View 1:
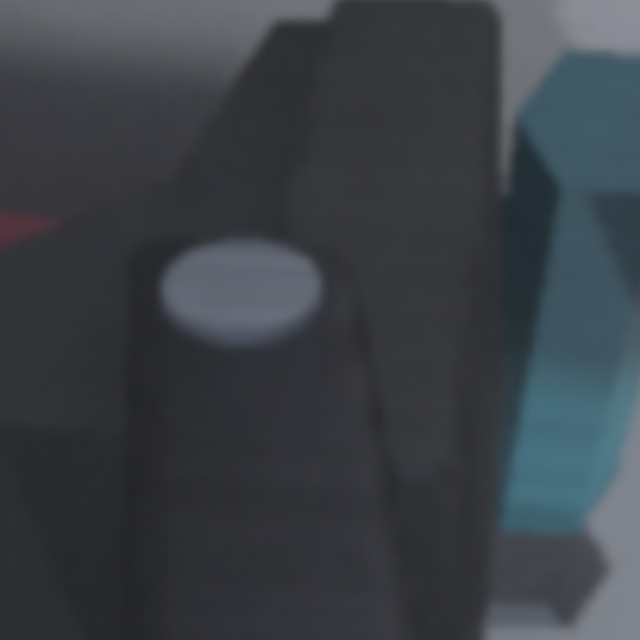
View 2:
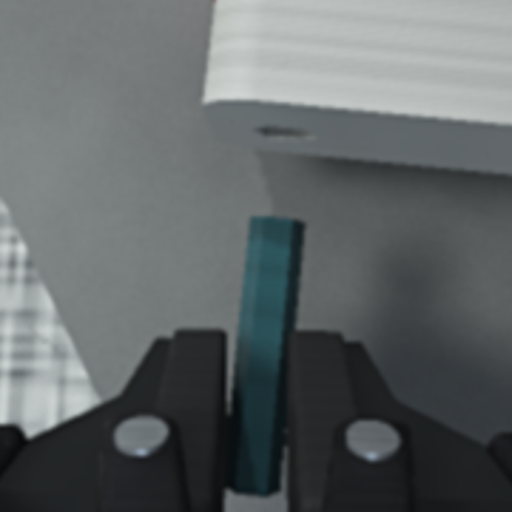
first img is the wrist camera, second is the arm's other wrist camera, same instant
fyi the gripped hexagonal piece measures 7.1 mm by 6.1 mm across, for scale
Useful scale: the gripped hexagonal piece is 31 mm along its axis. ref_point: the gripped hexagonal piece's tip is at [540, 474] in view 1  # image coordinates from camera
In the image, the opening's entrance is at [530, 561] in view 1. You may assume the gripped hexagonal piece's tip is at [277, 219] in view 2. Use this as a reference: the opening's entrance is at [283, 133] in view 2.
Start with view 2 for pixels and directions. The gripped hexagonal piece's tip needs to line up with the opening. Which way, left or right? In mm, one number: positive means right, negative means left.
-0.3
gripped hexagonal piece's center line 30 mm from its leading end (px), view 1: [609, 137]
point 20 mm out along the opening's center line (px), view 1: [563, 390]
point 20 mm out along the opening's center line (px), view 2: [268, 292]
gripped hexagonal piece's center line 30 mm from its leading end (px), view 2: [251, 477]
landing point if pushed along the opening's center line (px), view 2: [285, 133]
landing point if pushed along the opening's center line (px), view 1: [524, 561]

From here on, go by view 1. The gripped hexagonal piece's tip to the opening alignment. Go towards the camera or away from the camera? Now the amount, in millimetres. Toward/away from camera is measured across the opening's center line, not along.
0.0 mm

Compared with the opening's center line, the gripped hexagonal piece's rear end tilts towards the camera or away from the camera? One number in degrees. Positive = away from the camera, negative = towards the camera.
0
